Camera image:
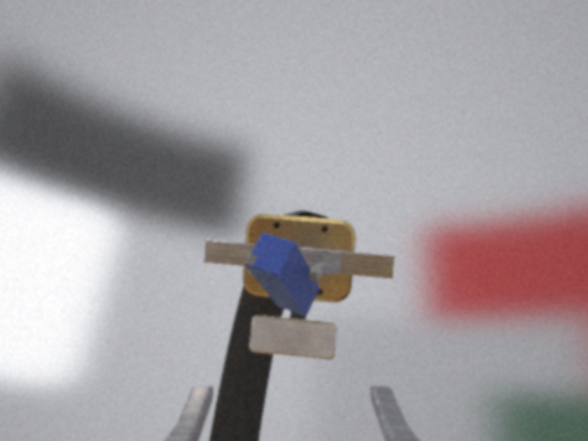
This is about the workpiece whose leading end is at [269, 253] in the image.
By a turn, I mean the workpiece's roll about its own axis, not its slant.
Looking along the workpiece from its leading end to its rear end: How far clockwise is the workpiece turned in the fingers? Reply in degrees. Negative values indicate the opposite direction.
20

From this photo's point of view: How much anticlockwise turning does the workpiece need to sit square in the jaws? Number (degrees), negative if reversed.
20

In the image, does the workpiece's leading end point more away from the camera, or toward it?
Toward
